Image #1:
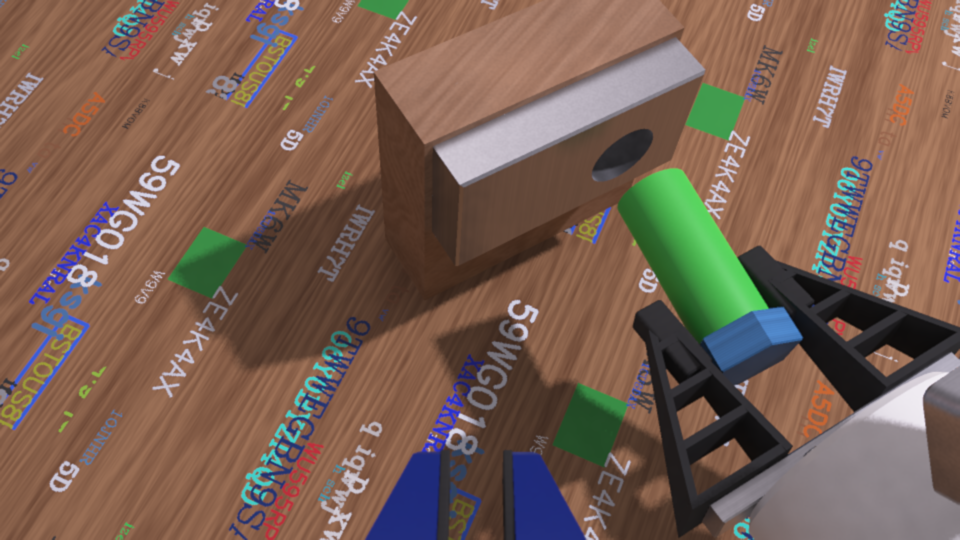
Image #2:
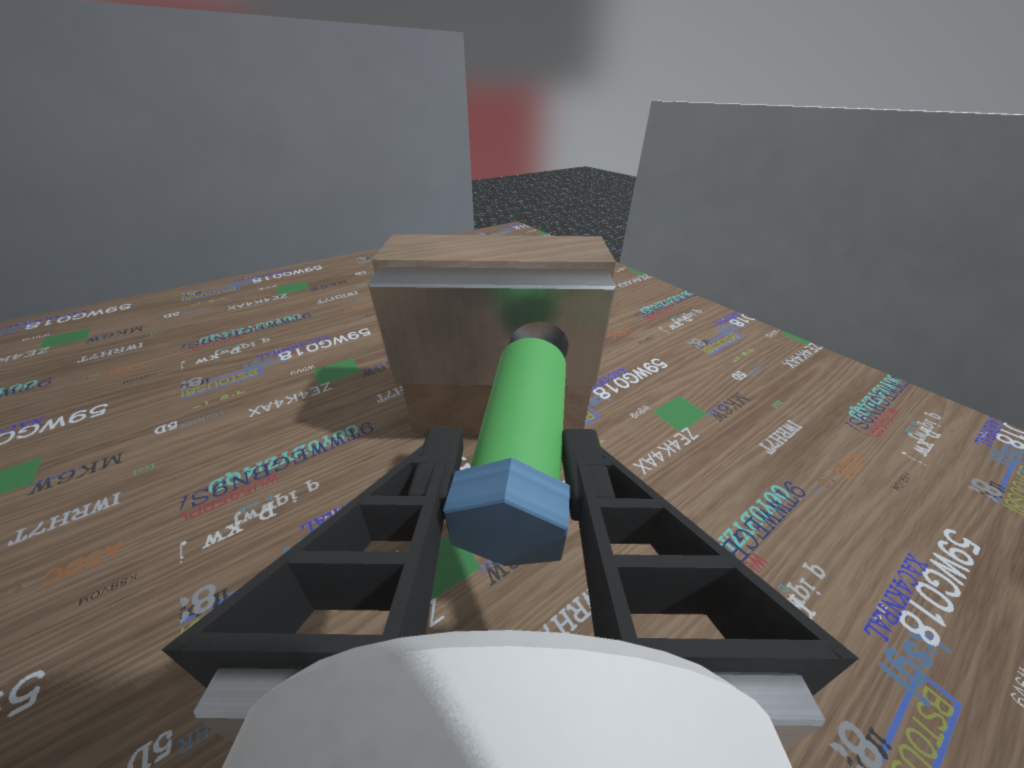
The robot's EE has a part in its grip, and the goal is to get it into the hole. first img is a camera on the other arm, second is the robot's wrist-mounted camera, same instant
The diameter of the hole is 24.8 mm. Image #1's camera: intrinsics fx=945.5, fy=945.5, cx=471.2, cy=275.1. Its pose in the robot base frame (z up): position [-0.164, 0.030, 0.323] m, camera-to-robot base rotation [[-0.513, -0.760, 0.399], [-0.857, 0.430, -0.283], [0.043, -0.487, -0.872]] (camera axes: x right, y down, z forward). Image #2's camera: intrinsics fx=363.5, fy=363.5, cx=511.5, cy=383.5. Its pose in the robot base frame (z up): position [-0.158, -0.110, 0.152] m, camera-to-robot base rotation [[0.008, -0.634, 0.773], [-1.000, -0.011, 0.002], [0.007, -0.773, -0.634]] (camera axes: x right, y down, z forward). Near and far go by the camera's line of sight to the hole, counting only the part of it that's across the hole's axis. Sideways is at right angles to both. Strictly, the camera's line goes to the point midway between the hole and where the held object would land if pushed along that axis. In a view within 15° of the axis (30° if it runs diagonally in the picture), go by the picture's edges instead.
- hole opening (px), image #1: (622, 155)
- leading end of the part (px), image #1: (650, 192)
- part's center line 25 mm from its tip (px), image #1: (688, 255)
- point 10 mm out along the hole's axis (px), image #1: (640, 177)
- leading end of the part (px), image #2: (532, 365)
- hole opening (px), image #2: (538, 348)
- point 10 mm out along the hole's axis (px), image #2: (539, 362)
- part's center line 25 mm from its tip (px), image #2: (524, 415)
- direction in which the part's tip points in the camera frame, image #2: [0.14, -0.65, 0.75]
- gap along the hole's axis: 1.88 cm
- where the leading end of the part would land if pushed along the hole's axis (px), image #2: (530, 337)
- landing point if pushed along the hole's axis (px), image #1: (617, 150)

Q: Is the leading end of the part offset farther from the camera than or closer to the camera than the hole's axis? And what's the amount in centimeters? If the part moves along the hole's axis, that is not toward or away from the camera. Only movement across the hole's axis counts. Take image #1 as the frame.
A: 0.59 cm closer
